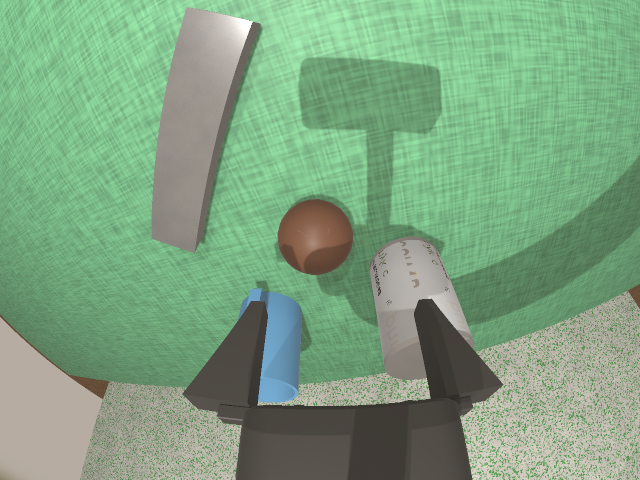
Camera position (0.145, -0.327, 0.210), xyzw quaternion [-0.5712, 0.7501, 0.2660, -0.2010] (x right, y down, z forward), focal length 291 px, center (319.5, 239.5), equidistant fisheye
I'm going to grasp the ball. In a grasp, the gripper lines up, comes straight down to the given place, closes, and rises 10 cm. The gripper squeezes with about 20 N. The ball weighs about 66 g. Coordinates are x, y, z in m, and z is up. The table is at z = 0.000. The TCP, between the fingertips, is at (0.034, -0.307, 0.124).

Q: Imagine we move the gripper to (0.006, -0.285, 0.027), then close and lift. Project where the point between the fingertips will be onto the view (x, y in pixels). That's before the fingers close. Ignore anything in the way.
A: (316, 237)

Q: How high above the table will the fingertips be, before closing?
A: 0.027 m

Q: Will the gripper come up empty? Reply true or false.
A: false

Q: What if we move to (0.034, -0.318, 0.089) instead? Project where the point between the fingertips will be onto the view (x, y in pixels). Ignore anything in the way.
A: (357, 256)

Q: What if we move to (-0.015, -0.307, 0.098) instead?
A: (356, 322)

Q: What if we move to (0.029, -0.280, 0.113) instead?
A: (294, 307)

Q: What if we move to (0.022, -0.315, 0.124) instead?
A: (362, 320)

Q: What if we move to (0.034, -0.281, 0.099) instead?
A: (293, 281)

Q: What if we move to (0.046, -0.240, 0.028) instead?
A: (244, 211)

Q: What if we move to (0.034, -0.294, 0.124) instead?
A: (315, 313)

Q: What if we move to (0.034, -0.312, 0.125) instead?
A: (352, 309)
